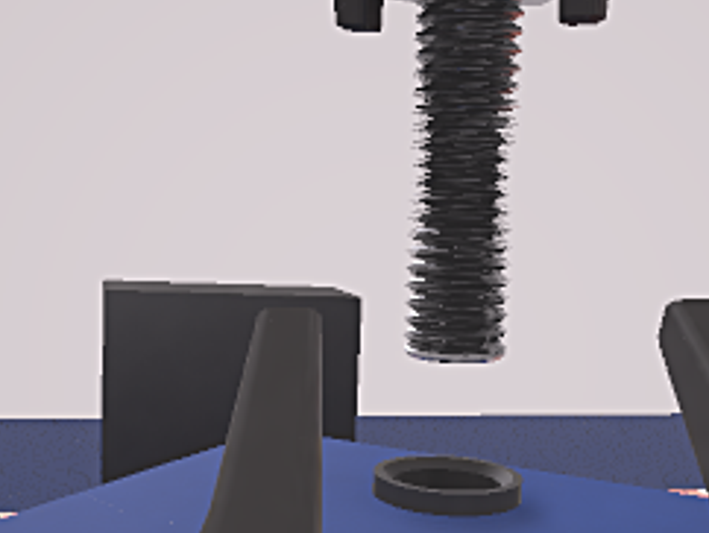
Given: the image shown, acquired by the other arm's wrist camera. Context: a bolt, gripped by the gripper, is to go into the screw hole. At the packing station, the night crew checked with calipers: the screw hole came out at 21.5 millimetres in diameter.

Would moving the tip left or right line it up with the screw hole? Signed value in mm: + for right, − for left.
0.1
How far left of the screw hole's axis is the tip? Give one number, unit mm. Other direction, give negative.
0.1
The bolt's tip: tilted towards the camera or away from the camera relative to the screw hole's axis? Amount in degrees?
3 deg away
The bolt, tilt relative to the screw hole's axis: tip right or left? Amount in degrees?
1 deg right
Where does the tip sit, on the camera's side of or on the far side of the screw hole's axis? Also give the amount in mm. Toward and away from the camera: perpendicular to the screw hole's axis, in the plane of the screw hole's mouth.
Hard to tell from this view: somewhere between 10.0 mm to the camera's side and 1.0 mm to the far side. I'd look again from closer, or from another side.
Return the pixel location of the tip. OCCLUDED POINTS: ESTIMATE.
(454, 354)
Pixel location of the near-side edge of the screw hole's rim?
(446, 487)
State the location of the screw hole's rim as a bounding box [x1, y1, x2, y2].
[392, 459, 502, 488]
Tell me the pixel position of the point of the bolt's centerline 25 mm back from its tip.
(460, 222)
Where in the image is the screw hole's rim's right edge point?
(502, 476)
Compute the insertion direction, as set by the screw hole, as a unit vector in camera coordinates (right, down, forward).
[-0.05, 0.99, 0.14]
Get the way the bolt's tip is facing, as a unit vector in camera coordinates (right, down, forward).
[-0.03, 0.98, 0.19]
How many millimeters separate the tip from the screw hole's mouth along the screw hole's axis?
23.5 mm
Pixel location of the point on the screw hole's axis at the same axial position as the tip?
(455, 354)
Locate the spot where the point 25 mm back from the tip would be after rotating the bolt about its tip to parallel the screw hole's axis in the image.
(462, 222)
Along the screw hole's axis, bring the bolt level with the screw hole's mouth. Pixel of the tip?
(446, 474)
